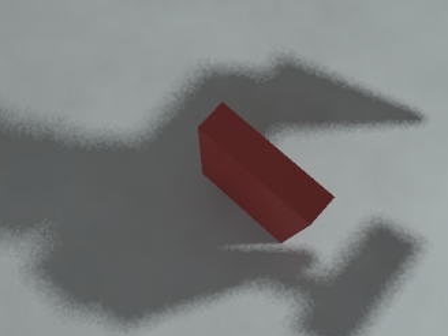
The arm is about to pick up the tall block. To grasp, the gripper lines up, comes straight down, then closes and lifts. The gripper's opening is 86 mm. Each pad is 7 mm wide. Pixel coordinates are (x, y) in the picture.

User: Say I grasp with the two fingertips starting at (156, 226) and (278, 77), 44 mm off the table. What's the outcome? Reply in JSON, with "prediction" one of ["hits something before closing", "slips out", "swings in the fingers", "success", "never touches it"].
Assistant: {"prediction": "success"}
